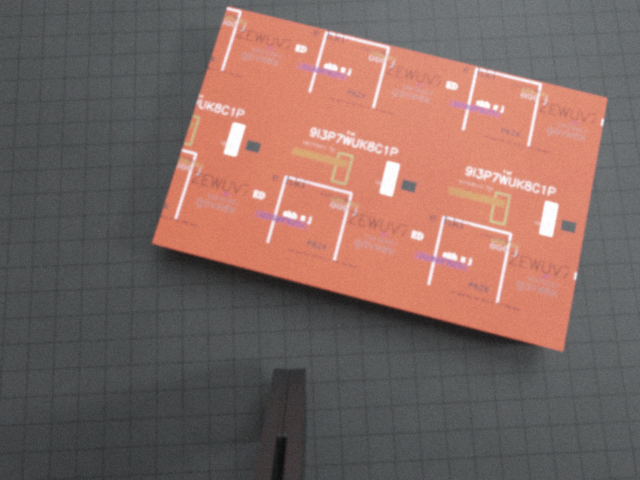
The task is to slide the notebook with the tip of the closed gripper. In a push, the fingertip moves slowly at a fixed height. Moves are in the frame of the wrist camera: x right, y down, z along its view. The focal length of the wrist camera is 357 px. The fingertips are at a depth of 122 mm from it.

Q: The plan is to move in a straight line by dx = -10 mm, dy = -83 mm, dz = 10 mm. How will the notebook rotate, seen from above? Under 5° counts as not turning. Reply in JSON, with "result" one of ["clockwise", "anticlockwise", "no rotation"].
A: {"result": "clockwise"}
